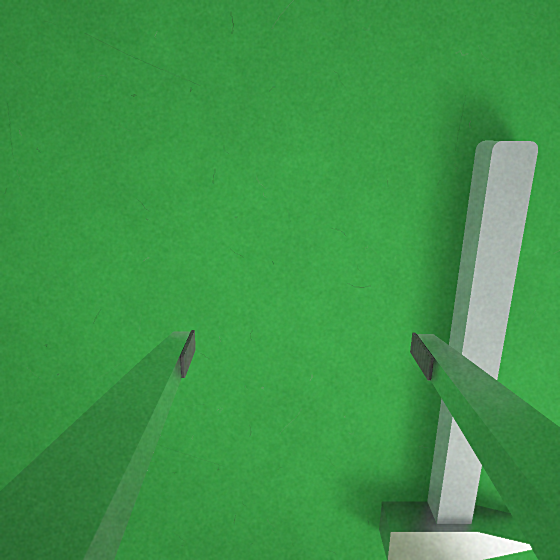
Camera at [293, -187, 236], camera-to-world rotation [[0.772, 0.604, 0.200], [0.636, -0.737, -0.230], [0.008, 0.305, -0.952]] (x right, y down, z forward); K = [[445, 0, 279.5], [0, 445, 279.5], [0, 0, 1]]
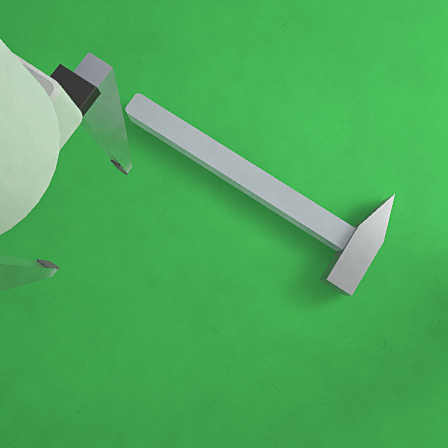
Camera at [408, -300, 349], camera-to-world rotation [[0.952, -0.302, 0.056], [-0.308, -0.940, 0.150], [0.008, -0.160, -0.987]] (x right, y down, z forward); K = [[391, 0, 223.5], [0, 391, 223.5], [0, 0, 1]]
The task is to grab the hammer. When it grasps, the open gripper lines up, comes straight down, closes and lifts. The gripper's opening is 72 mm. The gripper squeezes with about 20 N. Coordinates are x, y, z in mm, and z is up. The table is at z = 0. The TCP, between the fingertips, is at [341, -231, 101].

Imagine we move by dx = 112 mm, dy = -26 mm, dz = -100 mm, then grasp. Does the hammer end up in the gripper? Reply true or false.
false

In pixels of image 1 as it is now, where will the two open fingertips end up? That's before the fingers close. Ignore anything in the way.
[346, 405] and [463, 406]

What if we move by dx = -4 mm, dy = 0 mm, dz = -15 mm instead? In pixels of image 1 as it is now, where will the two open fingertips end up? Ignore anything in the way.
[192, 315] and [390, 317]
